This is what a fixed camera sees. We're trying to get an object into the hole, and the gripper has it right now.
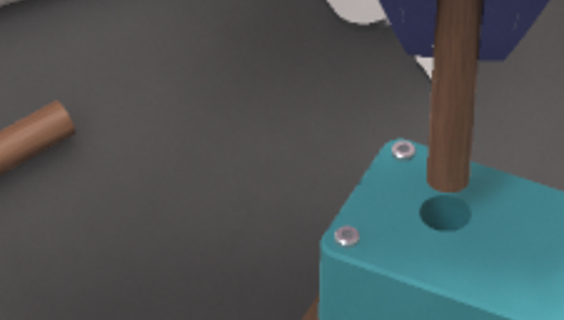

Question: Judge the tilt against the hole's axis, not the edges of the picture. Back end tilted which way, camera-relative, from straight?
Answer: Away from the camera.
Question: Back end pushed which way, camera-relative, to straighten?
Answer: Toward the camera.
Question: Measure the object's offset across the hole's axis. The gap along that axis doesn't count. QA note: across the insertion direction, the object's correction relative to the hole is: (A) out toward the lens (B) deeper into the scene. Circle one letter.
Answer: A
